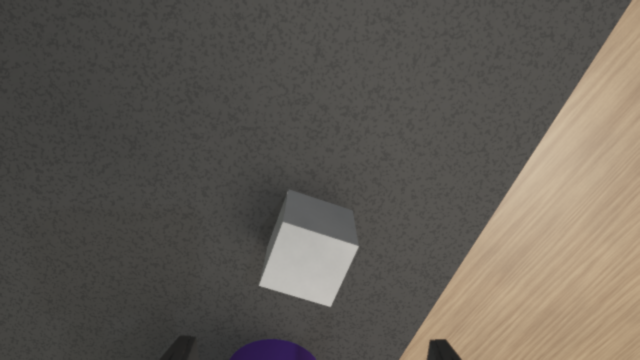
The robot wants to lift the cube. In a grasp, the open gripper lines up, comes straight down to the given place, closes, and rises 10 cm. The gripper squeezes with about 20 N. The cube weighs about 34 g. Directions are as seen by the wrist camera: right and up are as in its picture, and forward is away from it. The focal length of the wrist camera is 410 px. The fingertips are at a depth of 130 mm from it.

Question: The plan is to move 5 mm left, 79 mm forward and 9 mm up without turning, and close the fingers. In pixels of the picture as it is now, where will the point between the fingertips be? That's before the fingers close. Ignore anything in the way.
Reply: (306, 271)

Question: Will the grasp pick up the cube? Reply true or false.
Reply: false
